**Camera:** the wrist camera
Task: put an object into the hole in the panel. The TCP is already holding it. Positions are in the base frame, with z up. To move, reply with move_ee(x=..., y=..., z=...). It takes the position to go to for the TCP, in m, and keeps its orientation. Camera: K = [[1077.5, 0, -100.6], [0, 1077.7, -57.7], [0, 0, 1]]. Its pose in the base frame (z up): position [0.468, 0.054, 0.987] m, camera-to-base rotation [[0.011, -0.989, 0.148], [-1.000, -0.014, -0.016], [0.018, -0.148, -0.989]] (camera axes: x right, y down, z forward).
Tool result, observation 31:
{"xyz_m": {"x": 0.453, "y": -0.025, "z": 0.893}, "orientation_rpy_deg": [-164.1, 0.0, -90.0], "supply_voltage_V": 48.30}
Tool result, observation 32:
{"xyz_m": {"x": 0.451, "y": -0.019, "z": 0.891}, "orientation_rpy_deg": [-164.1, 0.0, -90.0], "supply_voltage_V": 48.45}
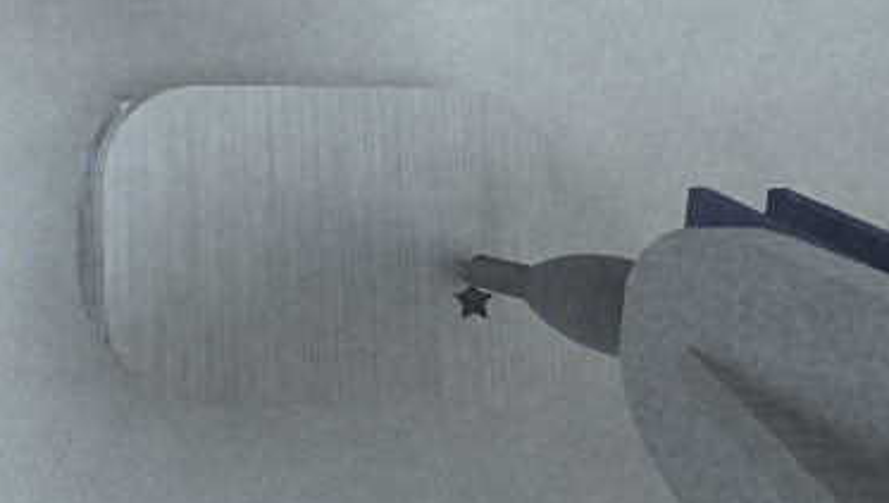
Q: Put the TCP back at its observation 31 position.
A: move_ee(x=0.453, y=-0.025, z=0.893)
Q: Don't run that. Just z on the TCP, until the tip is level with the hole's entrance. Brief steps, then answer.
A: Now at {"x": 0.451, "y": -0.019, "z": 0.891}
Move by {"x": 0.000, "y": 0.000, "z": -0.001}
x: 0.451 + 0.000 = 0.451
y: -0.019 + 0.000 = -0.019
z: 0.891 - 0.001 = 0.890
Answer: move_ee(x=0.451, y=-0.019, z=0.890)
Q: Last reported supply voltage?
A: 48.45 V
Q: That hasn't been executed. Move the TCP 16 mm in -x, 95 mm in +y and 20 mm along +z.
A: move_ee(x=0.435, y=0.076, z=0.911)
